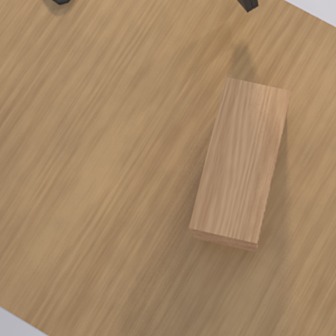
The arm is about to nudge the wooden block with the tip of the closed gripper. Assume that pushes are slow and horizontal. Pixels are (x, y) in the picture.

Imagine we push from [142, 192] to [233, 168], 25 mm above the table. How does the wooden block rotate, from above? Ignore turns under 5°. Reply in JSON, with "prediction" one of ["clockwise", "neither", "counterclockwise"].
{"prediction": "neither"}

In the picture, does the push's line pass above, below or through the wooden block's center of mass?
Through it

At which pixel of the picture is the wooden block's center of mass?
[241, 167]
